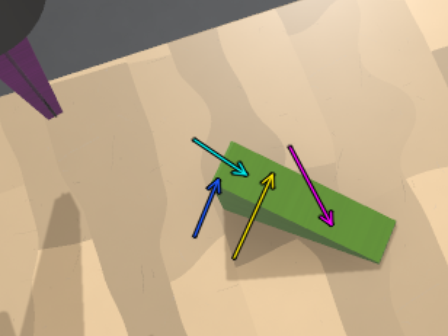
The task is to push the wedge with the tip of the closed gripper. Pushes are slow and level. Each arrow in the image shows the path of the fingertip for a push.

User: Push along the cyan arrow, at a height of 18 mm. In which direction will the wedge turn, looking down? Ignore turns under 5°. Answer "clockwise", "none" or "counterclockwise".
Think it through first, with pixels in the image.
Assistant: The push goes from (194, 139) to (245, 174).
In the image, it goes mostly right.
The center of mass is at (284, 199).
The push's line passes through the center of mass.
Pushing right, through the center of mass, slides it with almost no turn.
Answer: none
